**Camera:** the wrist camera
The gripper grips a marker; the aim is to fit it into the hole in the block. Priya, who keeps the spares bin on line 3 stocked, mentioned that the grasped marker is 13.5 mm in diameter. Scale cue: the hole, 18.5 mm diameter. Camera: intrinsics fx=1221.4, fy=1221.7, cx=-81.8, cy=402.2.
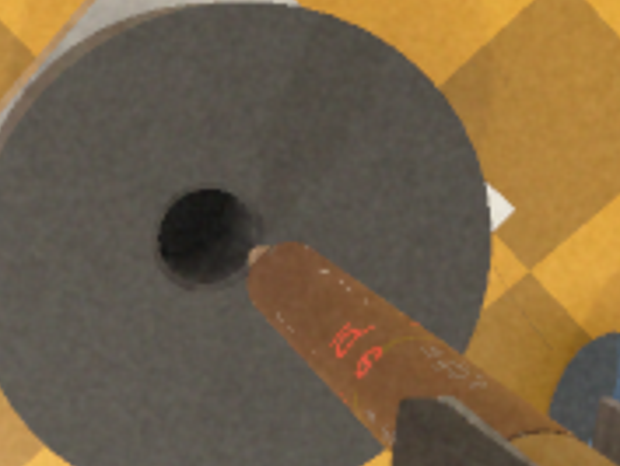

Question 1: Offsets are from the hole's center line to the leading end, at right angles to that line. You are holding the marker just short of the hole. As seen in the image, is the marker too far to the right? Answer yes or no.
Yes

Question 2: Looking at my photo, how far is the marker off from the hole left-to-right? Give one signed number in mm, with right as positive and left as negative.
+8 mm

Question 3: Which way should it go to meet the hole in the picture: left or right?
Left

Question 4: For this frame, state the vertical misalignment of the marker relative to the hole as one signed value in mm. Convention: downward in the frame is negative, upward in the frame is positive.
-2 mm

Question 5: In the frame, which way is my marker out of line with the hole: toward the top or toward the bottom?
bottom
